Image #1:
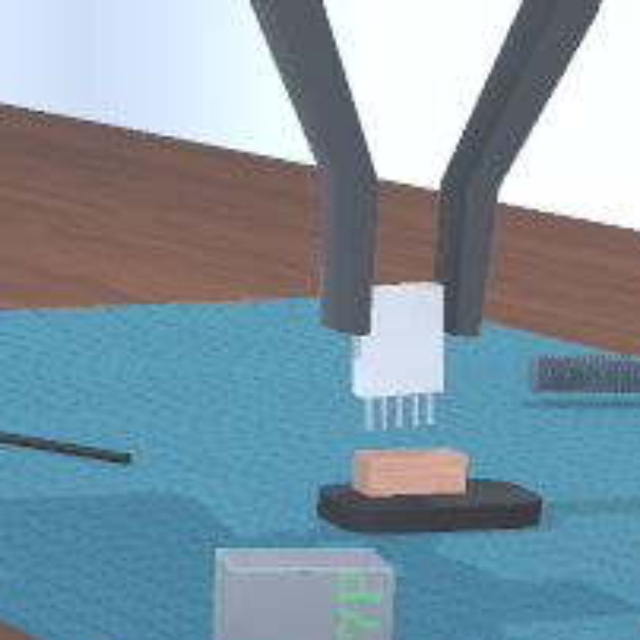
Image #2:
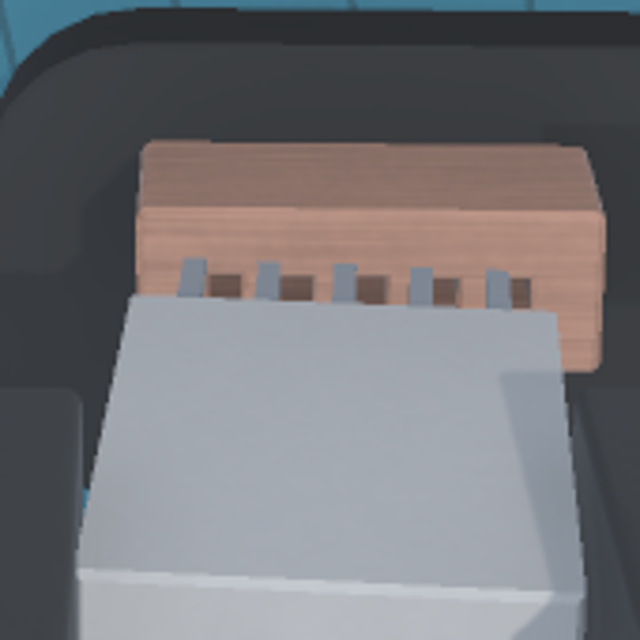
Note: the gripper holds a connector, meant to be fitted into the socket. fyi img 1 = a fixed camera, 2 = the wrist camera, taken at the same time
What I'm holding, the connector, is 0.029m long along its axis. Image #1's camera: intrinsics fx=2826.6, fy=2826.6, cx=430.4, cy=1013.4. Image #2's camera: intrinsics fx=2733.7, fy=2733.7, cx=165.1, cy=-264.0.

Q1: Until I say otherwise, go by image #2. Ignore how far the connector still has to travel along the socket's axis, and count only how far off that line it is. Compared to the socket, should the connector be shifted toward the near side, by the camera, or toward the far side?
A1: Toward the far side, 3 mm.

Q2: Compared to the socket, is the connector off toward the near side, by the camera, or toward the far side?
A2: Toward the near side, 3 mm.

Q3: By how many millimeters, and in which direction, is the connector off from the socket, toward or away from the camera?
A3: 3 mm toward the camera

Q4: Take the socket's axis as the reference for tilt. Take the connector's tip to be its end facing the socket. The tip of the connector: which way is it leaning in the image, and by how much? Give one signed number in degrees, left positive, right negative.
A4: -3°

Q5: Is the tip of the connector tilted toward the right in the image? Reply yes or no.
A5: yes

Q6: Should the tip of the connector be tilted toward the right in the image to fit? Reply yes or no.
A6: no

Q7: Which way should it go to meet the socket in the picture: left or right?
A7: Right

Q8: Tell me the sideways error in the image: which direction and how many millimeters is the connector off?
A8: Left, 1 mm

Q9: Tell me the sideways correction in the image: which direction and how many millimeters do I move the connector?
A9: Right, 1 mm
